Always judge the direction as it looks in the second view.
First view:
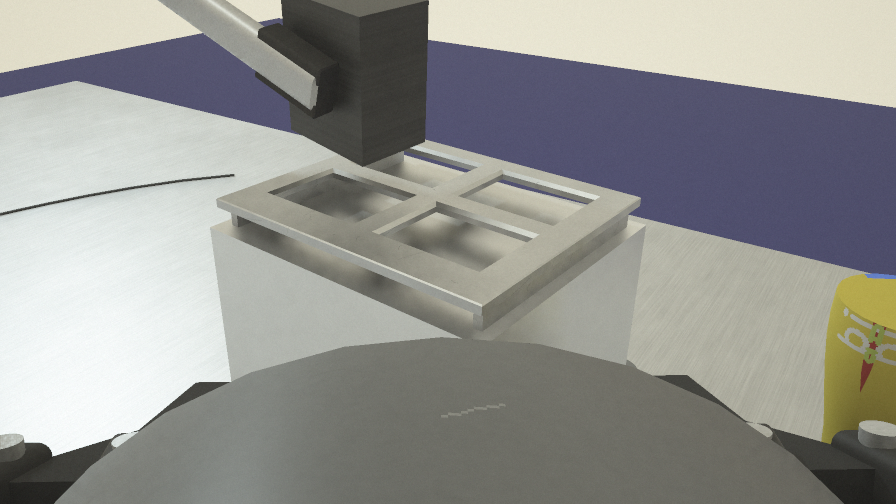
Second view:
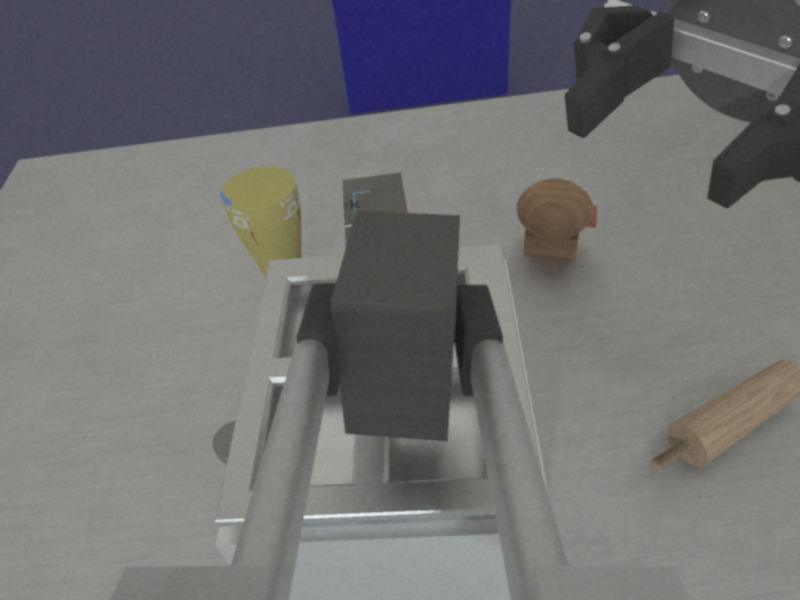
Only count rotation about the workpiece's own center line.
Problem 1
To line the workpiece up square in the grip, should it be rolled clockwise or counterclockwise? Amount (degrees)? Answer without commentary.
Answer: 6 degrees counterclockwise
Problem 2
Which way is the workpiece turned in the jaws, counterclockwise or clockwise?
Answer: clockwise
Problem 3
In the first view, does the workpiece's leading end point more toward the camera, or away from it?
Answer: away
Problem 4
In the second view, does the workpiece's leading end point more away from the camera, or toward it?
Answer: away
